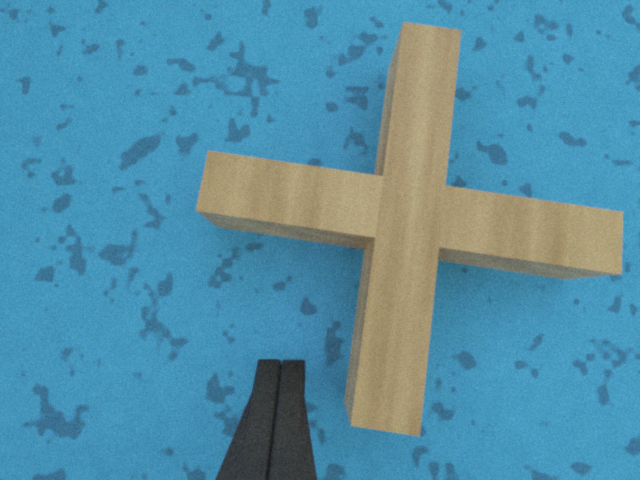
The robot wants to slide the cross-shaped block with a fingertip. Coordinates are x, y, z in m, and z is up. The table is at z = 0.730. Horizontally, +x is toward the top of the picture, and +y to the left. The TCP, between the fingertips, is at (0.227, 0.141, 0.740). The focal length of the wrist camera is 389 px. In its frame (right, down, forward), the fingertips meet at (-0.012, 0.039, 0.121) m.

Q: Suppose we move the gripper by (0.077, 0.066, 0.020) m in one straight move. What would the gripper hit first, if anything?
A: Nothing

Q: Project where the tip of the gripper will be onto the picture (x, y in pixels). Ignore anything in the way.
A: (53, 101)

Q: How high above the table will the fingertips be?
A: 0.030 m

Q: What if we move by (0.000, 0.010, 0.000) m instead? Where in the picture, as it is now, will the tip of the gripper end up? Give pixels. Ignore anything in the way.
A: (250, 366)
